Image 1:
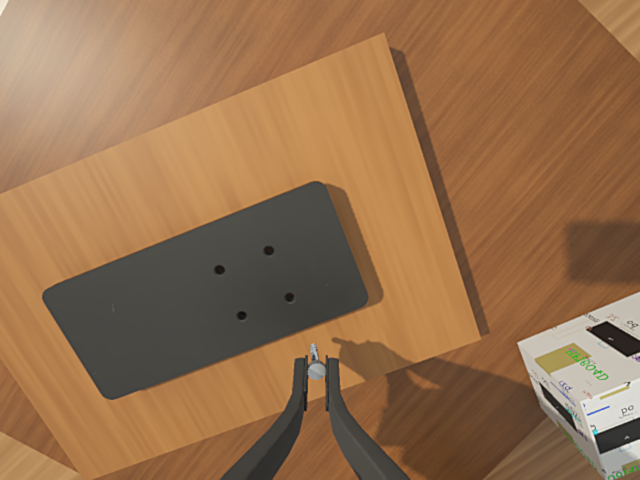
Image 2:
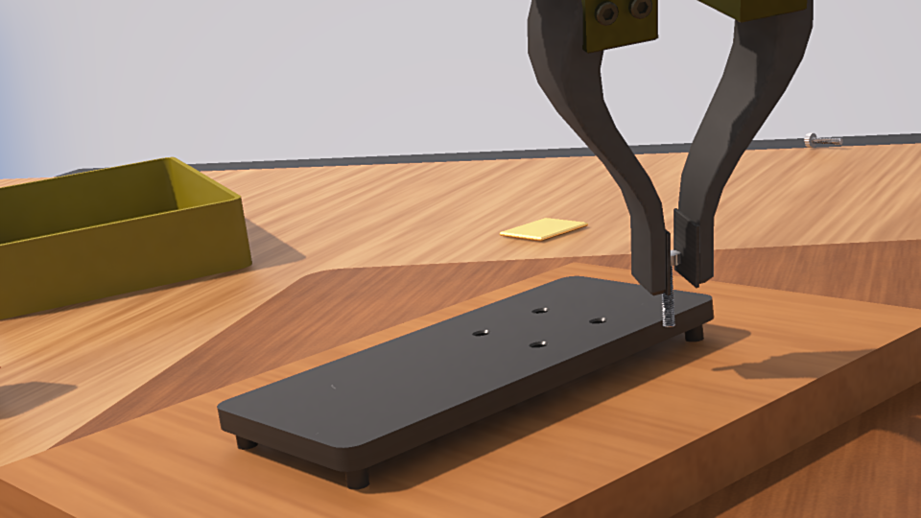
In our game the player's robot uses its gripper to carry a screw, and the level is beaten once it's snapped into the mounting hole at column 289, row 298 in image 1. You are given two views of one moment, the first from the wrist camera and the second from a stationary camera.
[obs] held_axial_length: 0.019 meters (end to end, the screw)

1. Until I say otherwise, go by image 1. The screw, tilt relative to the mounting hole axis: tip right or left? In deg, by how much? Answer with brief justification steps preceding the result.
Tip at (313, 346)
10 mm back along its center line: (315, 359)
If it were straight, that would be at (313, 359)
The difference has a component of 1.6 px right
At about 2.49 px/mm, that's 1.6 / 2.49 = 0.6 mm
Its rear end leans asin(0.6 / 10) = 3° that way, so its tip points left
So: 3° left
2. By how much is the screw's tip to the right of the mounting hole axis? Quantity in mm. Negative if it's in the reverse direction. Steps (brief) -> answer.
Tip at (313, 346), mounting hole at (289, 298)
Gap along the axis ≈ 1.6 mm
Pushed straight in, it lands at (313, 344)
Its miss has a component of 25.3 px right
Scale that way ≈ 2.36 px/mm
Offset = 25.3 / 2.36 = 10.7 mm
So: 10.7
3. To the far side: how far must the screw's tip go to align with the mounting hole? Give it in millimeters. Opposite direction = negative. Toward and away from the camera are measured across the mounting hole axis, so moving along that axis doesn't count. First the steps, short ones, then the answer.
Image 1: tip at (313, 346), mounting hole at (289, 298)
Image 2: tip at (669, 325), mounting hole at (598, 320)
Let g be the gap along the axis, d the offset away from image 1's camera, and s the offset to the right in image 1
s ≈ 10.7 mm
In image 1 it looks 19.1 mm out along the axis: 0.39 g + 0.92 d - 0.08 s = 19.1
In image 2 it looks -3.1 mm out along the axis: 0.96 g - 0.27 d + 0.1 s = -3.1
Solving: g = 1.6 mm, d = 21.0 mm
So: -21.0
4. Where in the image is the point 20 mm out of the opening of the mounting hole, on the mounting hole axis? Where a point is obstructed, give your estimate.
(287, 319)
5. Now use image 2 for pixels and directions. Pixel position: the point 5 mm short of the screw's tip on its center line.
(668, 306)
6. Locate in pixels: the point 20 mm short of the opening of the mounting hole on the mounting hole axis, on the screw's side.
(590, 247)
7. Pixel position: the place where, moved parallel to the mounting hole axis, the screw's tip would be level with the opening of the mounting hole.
(669, 331)
